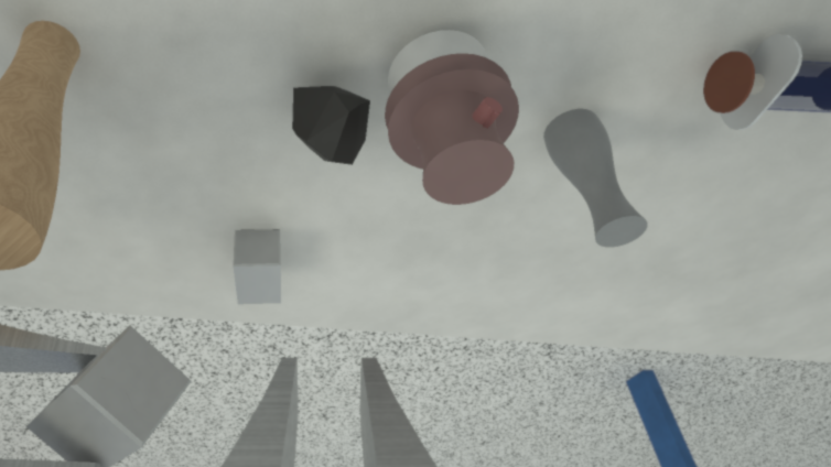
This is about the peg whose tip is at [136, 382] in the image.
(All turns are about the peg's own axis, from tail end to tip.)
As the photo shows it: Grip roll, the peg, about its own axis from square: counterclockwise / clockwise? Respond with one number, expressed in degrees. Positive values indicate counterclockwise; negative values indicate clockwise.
-30.1
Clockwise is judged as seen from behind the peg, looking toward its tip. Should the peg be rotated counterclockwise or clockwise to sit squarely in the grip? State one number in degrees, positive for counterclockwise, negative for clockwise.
-30.1
